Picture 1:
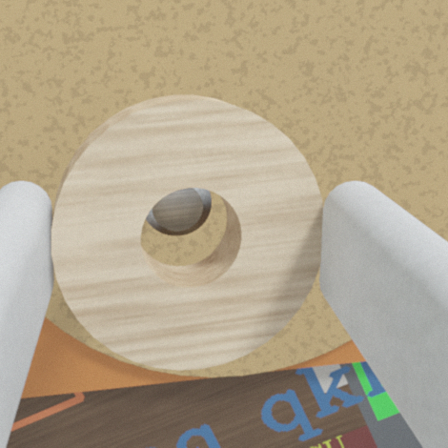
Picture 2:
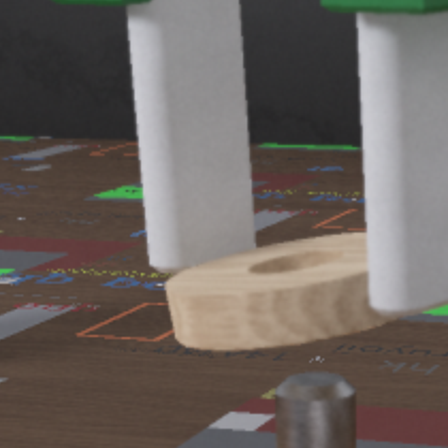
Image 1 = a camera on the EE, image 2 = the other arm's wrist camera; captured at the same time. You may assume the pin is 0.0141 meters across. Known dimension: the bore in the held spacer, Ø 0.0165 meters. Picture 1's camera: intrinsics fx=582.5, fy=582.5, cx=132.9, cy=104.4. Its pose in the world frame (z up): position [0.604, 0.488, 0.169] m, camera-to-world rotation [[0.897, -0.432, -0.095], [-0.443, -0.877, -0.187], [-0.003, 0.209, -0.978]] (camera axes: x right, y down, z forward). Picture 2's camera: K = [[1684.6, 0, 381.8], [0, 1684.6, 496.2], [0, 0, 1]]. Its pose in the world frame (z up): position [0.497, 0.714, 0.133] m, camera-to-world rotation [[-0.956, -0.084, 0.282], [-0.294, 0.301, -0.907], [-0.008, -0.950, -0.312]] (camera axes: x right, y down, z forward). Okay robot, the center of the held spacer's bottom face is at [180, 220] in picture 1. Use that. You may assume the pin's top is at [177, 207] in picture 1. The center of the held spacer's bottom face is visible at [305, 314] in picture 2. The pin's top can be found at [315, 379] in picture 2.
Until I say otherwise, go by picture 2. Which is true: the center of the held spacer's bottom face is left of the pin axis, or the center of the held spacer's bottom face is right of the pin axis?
left

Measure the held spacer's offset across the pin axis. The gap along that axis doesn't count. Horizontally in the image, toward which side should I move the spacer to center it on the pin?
The right.

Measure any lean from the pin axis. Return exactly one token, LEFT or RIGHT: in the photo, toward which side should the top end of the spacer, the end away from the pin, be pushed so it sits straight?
RIGHT

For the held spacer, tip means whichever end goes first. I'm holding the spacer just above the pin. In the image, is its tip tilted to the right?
Yes

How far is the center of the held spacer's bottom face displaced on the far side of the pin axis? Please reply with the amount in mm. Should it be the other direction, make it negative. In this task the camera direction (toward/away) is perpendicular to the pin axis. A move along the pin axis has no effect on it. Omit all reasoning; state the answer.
-1.7

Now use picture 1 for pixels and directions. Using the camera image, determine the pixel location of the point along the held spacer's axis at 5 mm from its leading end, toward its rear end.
[186, 229]

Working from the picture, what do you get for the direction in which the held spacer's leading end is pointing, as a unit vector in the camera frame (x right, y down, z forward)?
[-0.11, -0.10, 0.99]

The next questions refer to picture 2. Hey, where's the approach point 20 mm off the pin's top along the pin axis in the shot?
[312, 264]

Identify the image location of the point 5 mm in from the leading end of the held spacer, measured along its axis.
[300, 285]

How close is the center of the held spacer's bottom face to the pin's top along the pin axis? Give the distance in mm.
11.8 mm

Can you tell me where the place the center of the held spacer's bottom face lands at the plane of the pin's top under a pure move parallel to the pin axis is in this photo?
[307, 381]

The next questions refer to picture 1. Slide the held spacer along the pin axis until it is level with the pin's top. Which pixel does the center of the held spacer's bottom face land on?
[176, 196]
